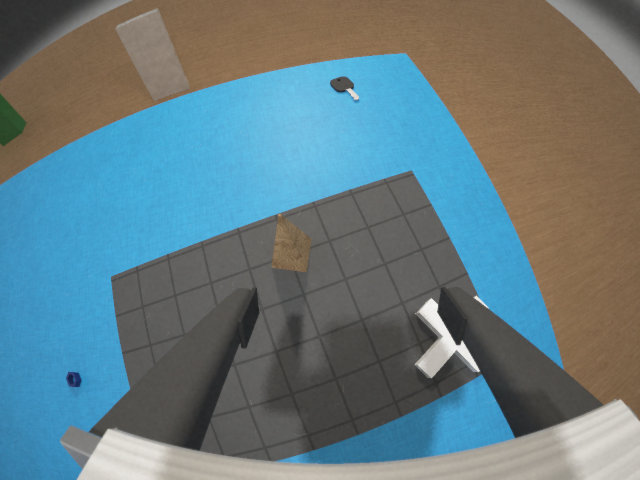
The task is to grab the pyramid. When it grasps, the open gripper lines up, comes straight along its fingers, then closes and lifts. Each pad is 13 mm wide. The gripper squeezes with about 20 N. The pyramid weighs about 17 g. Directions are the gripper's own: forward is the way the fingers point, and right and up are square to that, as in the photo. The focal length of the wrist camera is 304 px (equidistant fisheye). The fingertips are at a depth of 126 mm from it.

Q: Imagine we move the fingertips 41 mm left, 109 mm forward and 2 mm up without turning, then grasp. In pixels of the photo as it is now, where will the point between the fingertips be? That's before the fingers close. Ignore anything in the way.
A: (285, 227)

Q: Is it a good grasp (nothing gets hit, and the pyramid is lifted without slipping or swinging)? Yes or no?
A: Yes
